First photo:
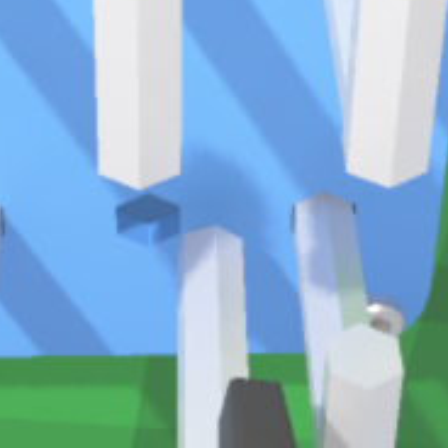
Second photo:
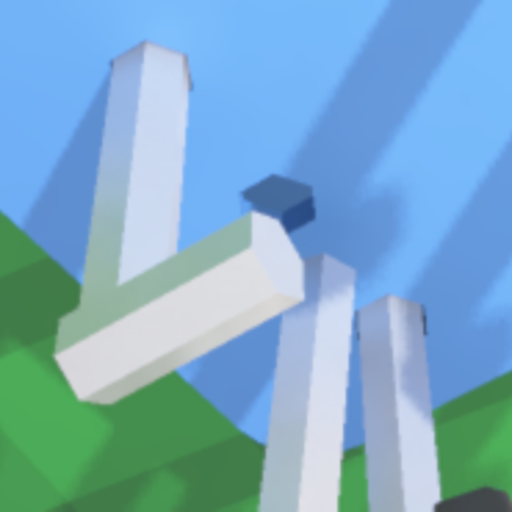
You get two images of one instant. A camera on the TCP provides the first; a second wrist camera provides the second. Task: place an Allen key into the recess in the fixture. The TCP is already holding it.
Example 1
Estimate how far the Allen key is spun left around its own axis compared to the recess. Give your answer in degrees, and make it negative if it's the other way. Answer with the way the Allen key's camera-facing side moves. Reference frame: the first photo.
-9.7
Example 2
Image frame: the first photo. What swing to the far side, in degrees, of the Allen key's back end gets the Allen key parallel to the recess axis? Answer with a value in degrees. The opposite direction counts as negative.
-6.9
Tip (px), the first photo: (209, 243)
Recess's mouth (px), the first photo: (148, 220)
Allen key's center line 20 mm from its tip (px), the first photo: (214, 431)
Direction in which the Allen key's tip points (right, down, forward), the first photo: [-0.03, -0.60, 0.80]
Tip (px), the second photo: (321, 276)
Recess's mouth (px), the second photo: (277, 206)
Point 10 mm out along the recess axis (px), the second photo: (277, 291)
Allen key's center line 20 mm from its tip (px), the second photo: (300, 480)
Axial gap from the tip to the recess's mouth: 4 mm
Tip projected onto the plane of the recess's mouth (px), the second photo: (320, 246)
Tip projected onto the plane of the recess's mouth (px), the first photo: (208, 217)
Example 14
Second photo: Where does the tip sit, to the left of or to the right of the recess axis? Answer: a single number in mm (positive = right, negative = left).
4
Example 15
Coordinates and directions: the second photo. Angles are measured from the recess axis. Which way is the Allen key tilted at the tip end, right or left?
Right
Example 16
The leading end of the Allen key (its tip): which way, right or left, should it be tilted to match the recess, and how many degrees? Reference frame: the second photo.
Left, 5.7°
